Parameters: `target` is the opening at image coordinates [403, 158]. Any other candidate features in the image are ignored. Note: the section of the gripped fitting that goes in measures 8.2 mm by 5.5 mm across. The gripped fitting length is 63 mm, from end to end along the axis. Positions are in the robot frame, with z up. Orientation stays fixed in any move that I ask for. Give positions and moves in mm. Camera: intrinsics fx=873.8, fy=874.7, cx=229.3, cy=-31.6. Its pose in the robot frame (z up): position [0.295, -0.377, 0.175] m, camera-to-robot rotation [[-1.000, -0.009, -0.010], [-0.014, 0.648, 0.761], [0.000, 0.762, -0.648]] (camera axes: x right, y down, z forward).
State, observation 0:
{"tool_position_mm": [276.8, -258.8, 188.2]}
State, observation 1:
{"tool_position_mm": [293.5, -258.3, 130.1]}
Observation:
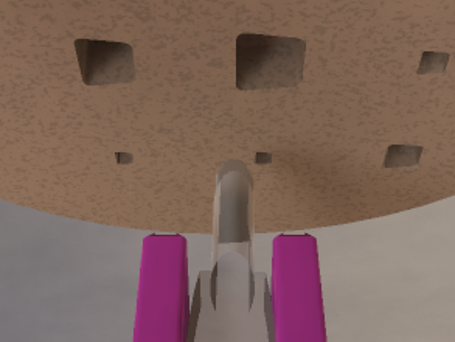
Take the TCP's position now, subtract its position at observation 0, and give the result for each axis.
[16.7, 0.5, -58.1]
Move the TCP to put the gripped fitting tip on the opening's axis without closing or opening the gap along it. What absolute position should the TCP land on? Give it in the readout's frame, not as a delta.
[265.3, -248.7, 130.1]
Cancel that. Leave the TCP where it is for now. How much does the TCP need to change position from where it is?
[0.0, 0.0, 0.0]
